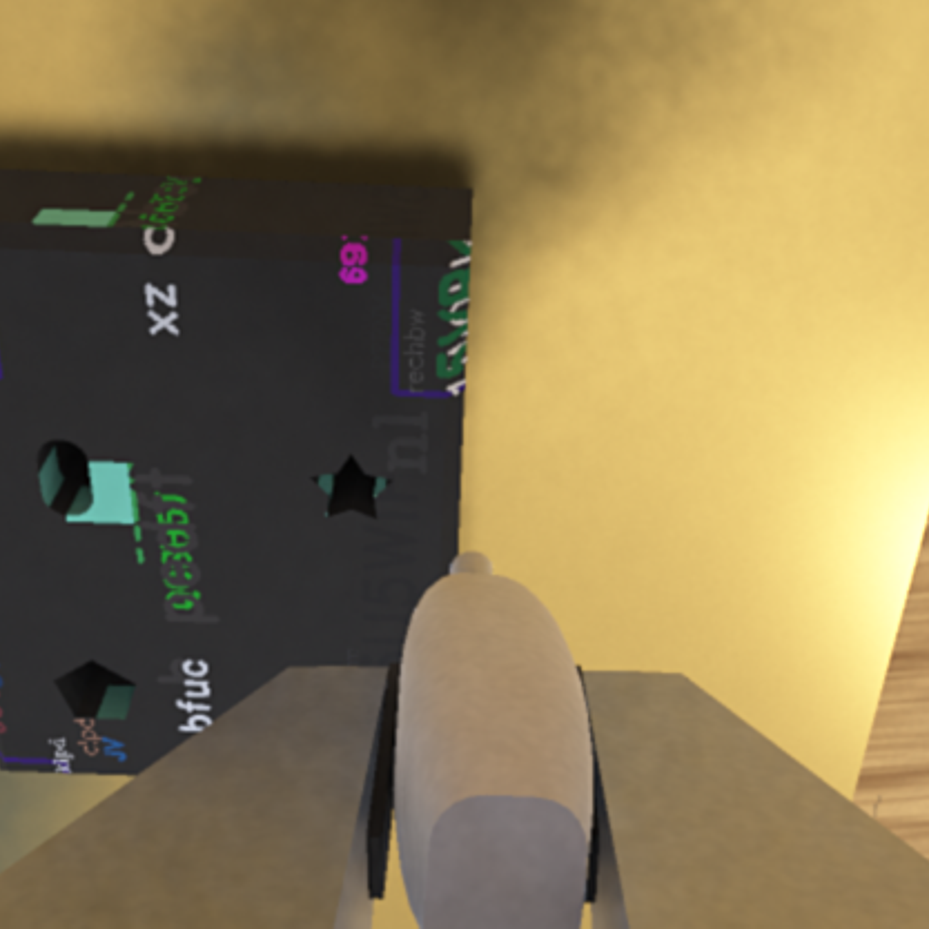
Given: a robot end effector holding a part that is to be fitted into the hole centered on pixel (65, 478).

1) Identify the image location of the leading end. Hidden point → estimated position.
(470, 592)

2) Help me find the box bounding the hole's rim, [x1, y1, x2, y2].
[36, 440, 93, 515]

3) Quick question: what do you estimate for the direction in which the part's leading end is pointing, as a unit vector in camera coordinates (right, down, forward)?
[-0.04, -0.14, 0.99]

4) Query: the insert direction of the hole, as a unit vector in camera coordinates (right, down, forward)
[0.01, -0.49, 0.87]

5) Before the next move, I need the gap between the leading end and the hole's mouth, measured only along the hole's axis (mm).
10 mm

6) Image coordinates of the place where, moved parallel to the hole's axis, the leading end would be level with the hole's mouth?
(471, 517)

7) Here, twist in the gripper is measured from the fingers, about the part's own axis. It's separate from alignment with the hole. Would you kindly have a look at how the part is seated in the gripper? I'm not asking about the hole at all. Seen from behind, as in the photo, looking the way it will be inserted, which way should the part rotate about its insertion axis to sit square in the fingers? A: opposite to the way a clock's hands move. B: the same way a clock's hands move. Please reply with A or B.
A

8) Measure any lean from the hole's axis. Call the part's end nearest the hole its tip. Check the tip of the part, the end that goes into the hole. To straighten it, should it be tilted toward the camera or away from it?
Toward the camera

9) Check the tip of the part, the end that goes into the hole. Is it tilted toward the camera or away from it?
Away from it

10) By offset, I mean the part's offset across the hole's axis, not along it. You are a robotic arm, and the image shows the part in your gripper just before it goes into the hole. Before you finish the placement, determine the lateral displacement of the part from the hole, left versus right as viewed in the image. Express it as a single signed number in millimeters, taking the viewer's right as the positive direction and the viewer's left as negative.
+35 mm

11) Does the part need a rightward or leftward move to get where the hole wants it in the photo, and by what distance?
Leftward, 35 mm

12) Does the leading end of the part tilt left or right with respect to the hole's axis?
Right

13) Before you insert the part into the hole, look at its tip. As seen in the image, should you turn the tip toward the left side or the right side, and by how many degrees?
The left side, 3.2 degrees
